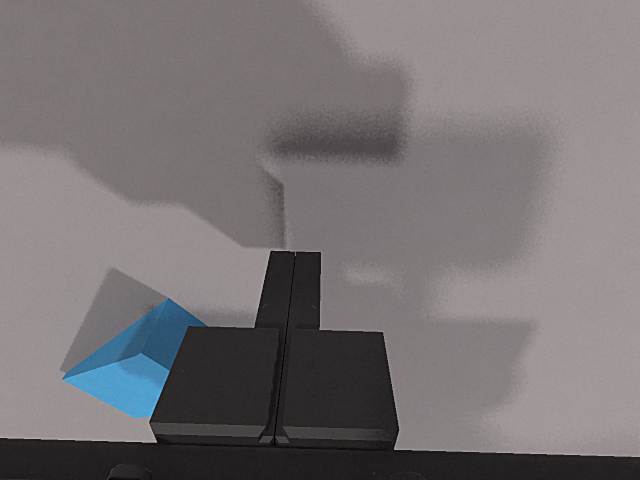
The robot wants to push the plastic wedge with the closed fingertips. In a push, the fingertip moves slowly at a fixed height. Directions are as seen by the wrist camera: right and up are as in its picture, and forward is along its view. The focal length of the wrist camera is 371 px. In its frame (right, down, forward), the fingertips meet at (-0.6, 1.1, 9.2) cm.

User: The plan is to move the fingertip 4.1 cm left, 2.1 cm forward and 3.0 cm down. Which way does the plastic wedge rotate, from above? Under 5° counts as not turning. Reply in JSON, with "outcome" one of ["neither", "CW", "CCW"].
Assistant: {"outcome": "neither"}

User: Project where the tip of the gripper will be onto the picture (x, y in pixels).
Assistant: (167, 372)

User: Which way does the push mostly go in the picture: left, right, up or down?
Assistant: left

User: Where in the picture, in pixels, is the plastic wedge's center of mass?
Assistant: (156, 371)

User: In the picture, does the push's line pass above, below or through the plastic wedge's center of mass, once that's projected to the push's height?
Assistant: Through it

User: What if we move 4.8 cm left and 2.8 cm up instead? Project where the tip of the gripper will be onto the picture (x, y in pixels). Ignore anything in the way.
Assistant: (105, 168)
